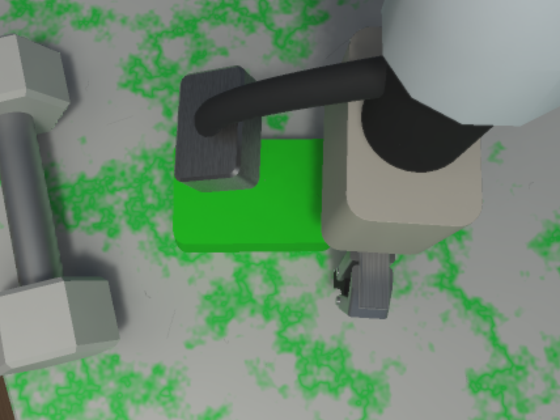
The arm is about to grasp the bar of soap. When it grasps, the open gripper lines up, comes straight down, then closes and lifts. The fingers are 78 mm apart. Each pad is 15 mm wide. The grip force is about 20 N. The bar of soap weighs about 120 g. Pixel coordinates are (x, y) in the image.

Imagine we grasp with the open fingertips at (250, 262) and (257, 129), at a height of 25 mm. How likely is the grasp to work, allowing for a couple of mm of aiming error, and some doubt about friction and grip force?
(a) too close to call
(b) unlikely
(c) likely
a
